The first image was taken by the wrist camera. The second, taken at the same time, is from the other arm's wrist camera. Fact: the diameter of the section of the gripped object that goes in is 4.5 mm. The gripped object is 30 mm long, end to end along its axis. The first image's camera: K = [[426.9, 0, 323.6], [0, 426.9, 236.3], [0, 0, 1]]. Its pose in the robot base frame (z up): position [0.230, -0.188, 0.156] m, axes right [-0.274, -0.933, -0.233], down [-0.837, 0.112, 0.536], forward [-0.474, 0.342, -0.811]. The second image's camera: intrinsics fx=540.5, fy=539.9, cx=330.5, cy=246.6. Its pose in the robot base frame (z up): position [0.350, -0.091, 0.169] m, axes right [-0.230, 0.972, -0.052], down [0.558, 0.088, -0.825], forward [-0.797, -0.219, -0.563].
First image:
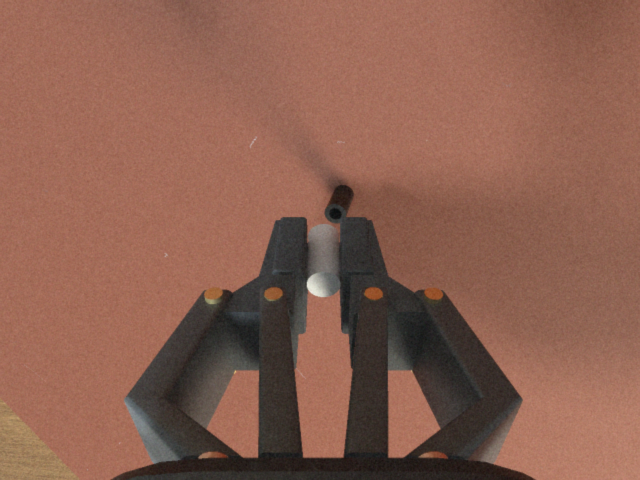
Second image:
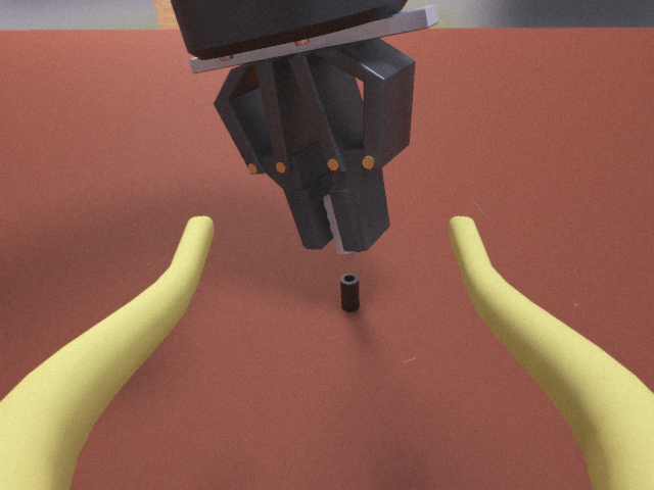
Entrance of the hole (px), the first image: (335, 214)
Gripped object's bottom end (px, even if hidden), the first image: (323, 228)
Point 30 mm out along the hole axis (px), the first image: (315, 258)
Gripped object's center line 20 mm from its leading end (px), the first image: (323, 263)
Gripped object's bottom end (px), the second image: (351, 258)
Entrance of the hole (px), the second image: (349, 278)
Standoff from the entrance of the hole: 12.1 mm
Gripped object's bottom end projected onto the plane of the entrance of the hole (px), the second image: (352, 280)
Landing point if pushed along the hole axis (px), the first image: (331, 212)
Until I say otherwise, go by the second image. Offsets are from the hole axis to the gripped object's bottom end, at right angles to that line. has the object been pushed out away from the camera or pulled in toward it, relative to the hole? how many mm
pulled in toward the camera, 1.3 mm
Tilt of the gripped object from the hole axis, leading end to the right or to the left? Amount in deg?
Hard to tell from this view: probably between 6 deg left and 25 deg right. I'd look again from closer, or from another side.
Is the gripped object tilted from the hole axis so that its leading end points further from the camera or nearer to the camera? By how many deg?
Can't tell exactly from this view: probably between 17 deg nearer and 14 deg further. A closer look or another angle would help.
